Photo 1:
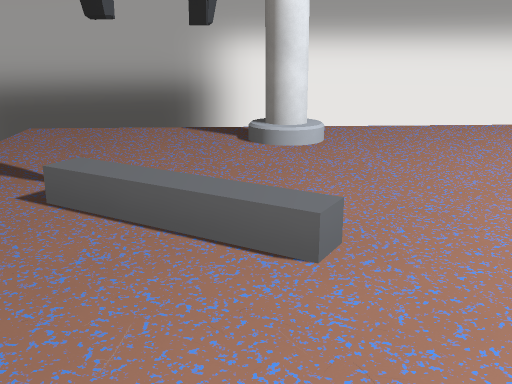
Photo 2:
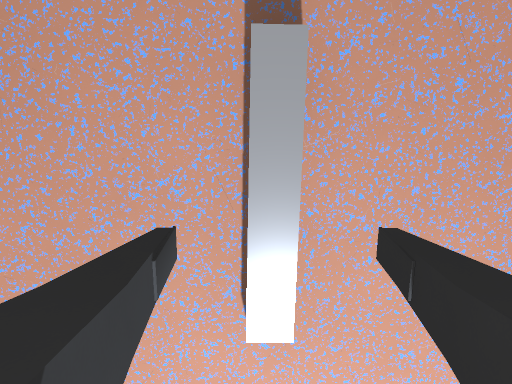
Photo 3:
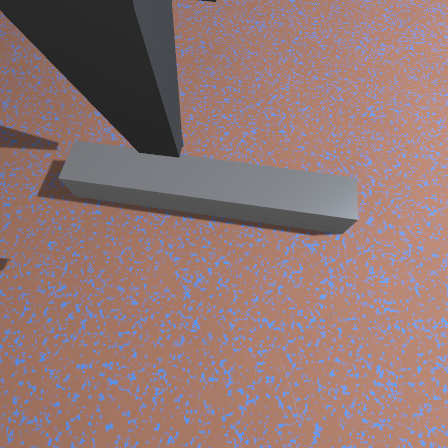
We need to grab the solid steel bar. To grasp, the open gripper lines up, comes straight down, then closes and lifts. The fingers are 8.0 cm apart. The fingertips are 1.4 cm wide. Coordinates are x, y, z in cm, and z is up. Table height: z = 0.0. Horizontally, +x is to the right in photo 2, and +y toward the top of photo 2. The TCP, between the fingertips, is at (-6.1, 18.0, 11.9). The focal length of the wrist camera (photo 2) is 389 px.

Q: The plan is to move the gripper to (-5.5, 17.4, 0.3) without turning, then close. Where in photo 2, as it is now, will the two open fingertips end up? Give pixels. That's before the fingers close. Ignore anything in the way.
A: (217, 190) and (333, 190)

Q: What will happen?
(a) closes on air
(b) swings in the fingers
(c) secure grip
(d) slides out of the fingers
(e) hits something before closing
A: c

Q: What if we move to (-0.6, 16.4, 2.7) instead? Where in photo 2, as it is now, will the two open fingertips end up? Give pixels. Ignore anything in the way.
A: (291, 214) and (416, 214)

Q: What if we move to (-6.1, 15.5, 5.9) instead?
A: (199, 246) and (340, 247)

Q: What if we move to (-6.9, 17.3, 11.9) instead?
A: (157, 260) and (355, 260)

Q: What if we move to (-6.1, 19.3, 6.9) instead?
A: (193, 183) and (348, 184)

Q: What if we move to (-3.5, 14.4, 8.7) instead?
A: (245, 287) and (404, 287)

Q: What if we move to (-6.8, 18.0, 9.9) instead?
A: (170, 226) and (348, 226)

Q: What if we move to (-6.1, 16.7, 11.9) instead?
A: (178, 272) and (374, 273)

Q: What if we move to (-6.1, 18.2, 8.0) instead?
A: (191, 211) and (352, 211)
